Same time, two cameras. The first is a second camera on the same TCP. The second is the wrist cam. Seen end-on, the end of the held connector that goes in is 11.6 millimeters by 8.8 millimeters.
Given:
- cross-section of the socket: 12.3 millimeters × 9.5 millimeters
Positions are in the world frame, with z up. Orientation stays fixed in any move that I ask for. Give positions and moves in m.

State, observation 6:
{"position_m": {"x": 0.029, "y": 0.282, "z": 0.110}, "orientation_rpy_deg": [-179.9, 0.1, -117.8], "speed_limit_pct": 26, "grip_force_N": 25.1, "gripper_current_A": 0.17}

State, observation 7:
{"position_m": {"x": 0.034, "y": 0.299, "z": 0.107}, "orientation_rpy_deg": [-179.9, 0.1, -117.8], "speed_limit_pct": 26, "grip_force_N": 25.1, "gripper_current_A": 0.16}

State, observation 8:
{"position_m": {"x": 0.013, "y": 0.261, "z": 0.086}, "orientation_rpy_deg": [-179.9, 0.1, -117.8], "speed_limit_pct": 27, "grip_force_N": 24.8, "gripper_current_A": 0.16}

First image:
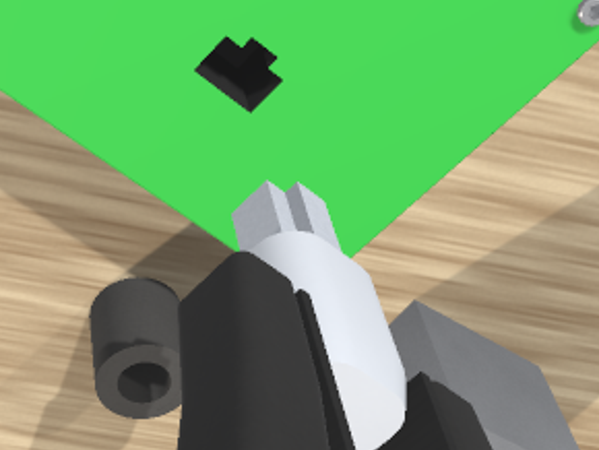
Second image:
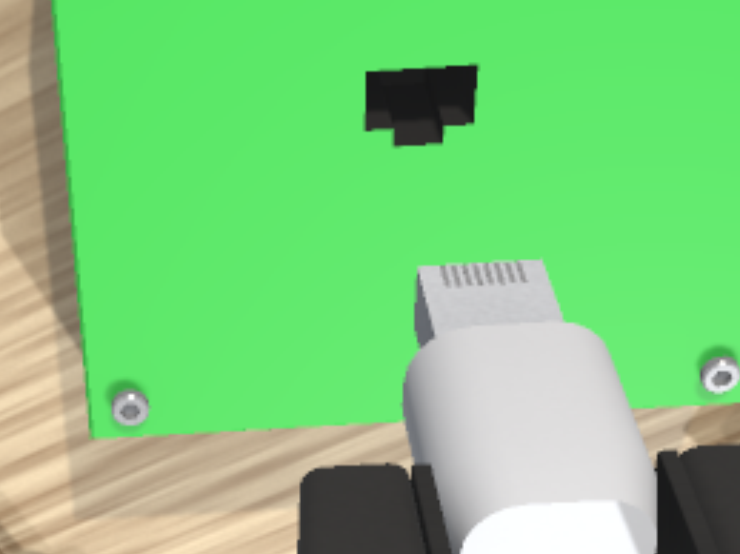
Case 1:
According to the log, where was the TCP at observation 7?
{"x": 0.034, "y": 0.299, "z": 0.107}

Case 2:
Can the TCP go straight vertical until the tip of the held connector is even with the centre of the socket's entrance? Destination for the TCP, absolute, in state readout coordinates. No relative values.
{"x": 0.013, "y": 0.261, "z": 0.047}

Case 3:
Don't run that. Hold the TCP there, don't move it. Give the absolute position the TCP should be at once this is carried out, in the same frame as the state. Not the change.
{"x": 0.013, "y": 0.261, "z": 0.086}
